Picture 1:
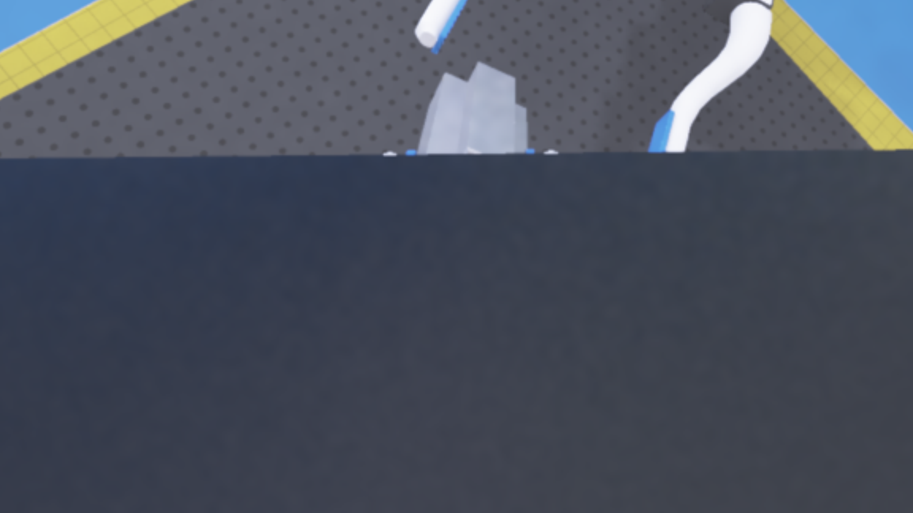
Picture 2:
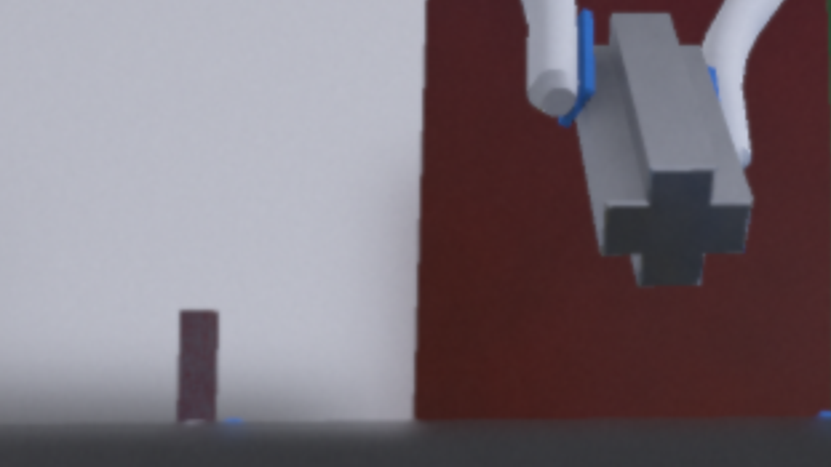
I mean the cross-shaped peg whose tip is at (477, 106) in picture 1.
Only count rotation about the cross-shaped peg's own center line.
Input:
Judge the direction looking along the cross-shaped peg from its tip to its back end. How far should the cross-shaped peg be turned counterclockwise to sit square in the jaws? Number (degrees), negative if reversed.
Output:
-26
